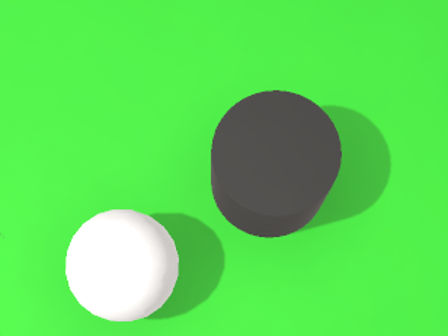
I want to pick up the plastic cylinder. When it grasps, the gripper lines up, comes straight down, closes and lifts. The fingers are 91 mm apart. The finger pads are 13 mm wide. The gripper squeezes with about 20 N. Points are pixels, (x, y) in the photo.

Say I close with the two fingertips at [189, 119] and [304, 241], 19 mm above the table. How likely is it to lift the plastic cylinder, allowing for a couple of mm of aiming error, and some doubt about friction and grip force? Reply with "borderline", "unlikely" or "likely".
likely
